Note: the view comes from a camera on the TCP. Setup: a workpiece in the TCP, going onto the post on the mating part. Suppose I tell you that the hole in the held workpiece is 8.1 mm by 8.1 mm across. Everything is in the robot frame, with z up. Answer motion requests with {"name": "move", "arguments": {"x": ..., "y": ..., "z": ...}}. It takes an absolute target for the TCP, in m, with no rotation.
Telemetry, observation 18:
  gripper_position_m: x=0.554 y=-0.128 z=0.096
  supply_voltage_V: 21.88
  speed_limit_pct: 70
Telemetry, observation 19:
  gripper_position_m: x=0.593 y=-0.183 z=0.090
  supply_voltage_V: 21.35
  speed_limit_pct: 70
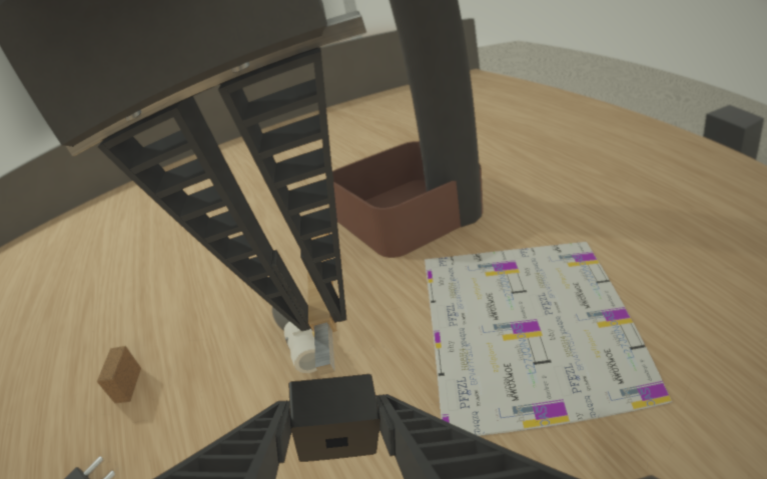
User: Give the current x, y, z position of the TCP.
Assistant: x=0.593 y=-0.183 z=0.090
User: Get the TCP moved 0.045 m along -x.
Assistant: {"name": "move", "arguments": {"x": 0.548, "y": -0.183, "z": 0.090}}
